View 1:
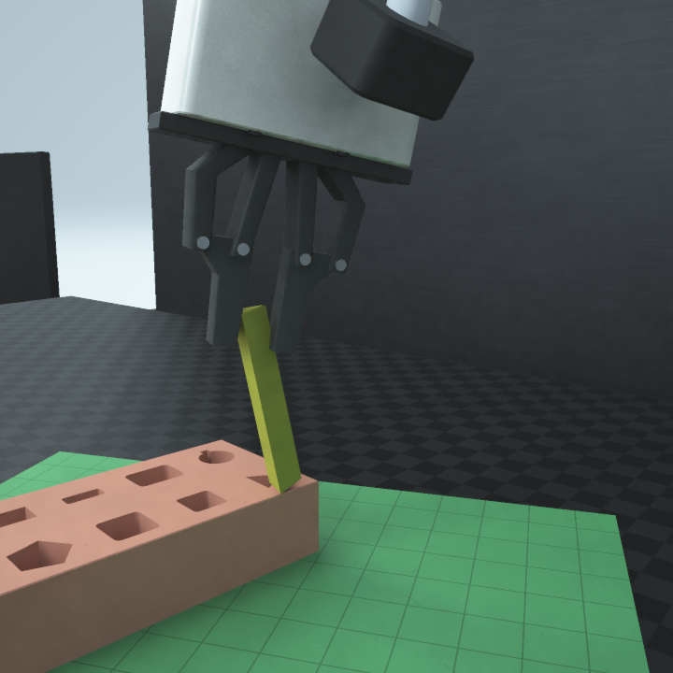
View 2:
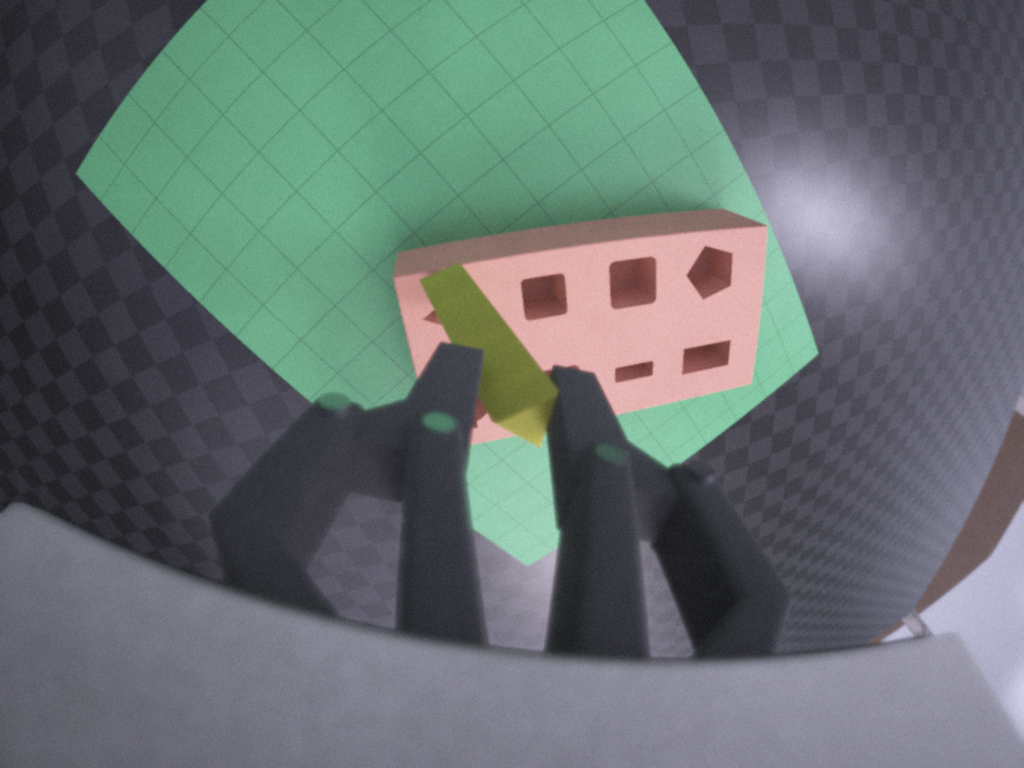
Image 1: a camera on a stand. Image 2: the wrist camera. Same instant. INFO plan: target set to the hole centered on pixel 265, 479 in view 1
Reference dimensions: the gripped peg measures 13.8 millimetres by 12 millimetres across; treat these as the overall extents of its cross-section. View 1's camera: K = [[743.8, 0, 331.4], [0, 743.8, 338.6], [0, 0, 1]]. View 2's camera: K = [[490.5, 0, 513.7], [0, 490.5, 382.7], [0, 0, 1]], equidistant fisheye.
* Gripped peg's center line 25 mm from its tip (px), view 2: [463, 313]
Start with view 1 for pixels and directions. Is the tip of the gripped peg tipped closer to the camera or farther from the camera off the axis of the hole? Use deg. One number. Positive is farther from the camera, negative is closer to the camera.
2
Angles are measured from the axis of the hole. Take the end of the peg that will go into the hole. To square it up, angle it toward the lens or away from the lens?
Toward the lens
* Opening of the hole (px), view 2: [449, 314]
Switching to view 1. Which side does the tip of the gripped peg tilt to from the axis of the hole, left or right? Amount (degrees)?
11 degrees right
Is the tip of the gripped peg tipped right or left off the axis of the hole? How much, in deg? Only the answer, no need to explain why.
11 degrees right
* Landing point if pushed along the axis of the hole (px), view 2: [443, 280]
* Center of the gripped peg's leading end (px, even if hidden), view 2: [443, 281]
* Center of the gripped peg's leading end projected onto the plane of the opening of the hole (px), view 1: [284, 487]
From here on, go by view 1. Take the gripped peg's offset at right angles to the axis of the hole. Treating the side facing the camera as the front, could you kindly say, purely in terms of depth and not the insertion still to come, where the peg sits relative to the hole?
In front of it
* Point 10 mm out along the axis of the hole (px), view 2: [451, 326]
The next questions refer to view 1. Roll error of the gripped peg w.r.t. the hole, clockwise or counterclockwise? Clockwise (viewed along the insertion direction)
Clockwise
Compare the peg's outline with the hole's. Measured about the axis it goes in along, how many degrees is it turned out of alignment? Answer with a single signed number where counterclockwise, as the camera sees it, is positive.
-20 degrees
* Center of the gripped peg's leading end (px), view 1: [284, 485]
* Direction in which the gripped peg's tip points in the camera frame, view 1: [0.18, 0.95, 0.25]
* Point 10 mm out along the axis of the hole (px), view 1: [265, 456]
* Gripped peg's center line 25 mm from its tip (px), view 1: [271, 429]
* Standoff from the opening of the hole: 1.0 mm
